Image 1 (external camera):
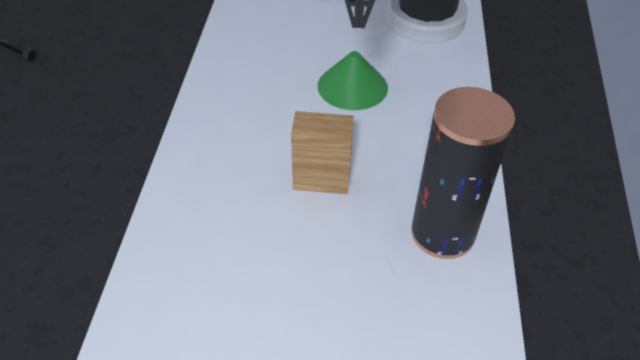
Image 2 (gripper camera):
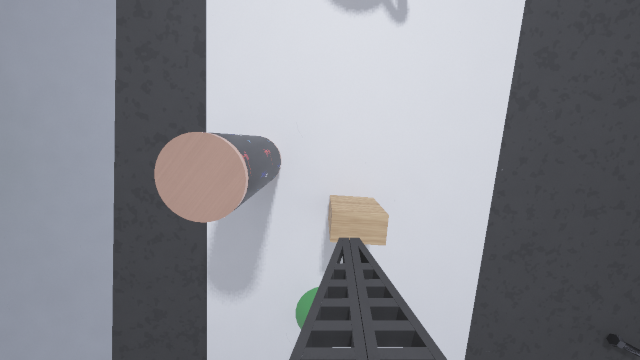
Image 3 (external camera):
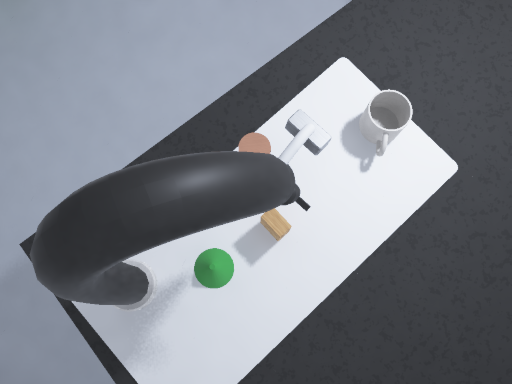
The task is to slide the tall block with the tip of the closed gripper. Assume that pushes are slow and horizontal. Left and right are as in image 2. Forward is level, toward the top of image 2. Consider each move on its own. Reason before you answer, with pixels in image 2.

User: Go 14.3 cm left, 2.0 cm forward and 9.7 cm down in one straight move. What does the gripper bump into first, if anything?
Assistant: Path of the gripper's tip: (348, 241) to (144, 165)
Height above the table: 18.7 cm to 9.0 cm
After 9.4 cm, a finger hits the can at (211, 192).
Answer: The can

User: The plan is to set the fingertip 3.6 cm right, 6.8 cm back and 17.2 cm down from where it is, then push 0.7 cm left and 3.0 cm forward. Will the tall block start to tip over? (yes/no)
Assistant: Center of mass: (354, 217)
Path: (365, 240) to (359, 213)
The push is 1.5 cm up, and the edge of the base is 1.6 cm past the center of mass.
Tipping takes table friction over about 1.1, and most tables have less.
Answer: no

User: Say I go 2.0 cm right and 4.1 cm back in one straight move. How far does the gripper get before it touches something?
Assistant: Path of the gripper's tip: (348, 241) to (395, 338)
Height above the table: 18.7 cm to 18.7 cm
Nothing is in the way.
Answer: All the way

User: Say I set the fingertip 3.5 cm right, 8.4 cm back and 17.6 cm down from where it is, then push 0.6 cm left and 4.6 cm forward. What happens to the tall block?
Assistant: Center of mass: (354, 217)
Path: (362, 252) to (358, 212)
Looking along the push, its line passes 0.7 cm right of the center of mass.
Pushing on the right turns it counterclockwise.
Answer: It slides, and turns counterclockwise by about 15° (seen from above).
